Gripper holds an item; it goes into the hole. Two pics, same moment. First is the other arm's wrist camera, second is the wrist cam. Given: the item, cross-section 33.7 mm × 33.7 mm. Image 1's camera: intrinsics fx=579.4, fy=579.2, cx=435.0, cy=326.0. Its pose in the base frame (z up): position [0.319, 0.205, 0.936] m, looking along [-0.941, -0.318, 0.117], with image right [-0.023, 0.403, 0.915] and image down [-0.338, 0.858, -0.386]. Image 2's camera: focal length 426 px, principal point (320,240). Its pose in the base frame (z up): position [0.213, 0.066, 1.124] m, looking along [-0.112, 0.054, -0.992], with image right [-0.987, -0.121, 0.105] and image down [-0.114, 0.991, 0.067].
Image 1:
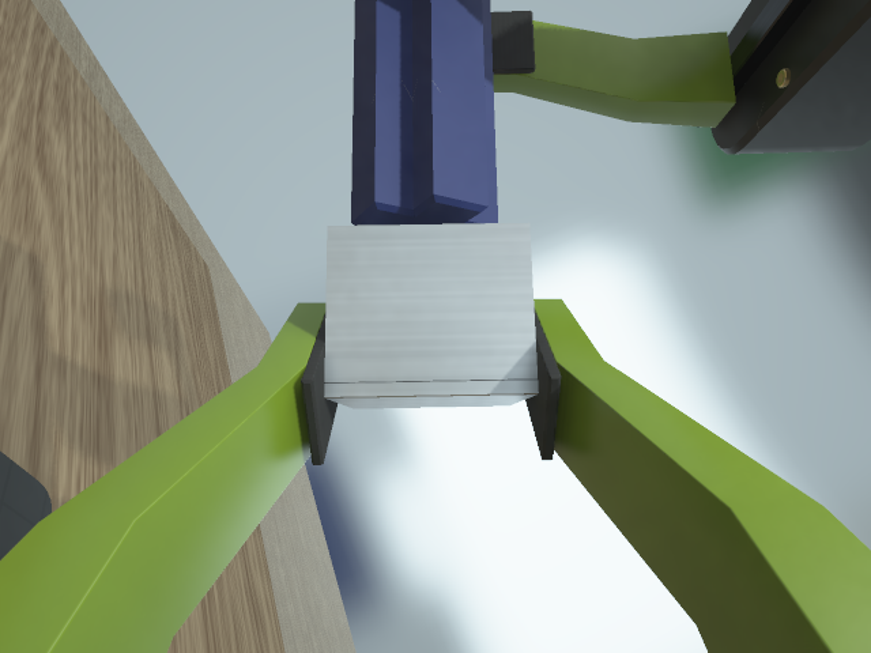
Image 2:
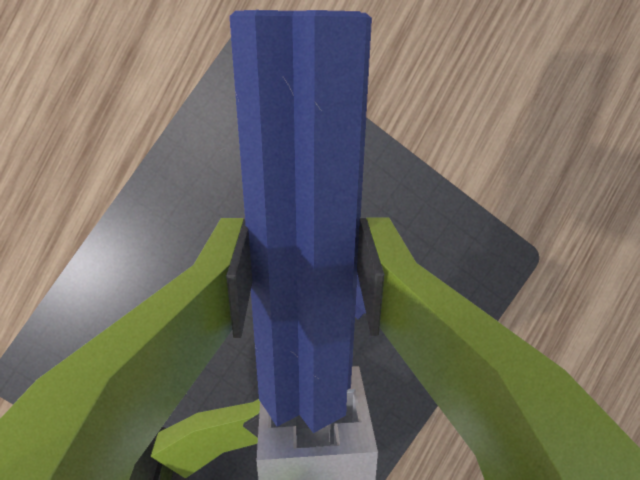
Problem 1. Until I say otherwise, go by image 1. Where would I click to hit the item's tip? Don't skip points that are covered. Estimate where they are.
(425,229)

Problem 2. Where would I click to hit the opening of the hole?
(429,255)

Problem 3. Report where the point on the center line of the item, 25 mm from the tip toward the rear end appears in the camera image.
(424,137)

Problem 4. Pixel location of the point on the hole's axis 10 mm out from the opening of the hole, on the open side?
(428,217)

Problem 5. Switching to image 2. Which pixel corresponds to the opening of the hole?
(313,407)

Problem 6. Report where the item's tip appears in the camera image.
(305,396)

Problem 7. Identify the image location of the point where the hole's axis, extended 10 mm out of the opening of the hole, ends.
(313,389)

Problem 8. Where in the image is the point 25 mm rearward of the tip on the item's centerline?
(305,347)

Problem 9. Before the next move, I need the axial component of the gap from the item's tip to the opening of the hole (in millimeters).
5.7

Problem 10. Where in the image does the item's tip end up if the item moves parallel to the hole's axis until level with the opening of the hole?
(306,406)

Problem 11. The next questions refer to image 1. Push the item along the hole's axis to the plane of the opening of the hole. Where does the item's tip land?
(426,251)

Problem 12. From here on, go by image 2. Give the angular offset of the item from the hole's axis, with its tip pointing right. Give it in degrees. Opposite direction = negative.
-1

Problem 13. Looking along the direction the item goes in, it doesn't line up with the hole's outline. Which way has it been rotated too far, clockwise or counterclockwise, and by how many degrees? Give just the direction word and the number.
counterclockwise 29

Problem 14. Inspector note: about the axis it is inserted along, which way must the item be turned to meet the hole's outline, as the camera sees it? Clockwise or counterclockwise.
clockwise

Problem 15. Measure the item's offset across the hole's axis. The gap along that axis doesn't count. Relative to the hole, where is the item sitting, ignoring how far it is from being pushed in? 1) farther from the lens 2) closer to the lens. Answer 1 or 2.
1

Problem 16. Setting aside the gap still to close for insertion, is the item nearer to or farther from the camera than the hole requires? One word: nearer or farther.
farther

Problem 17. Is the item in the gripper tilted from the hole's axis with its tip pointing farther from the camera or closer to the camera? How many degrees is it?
0 degrees

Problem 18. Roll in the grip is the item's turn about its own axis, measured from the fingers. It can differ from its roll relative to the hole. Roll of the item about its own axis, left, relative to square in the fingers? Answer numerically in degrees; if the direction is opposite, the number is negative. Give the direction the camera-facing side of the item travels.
-32
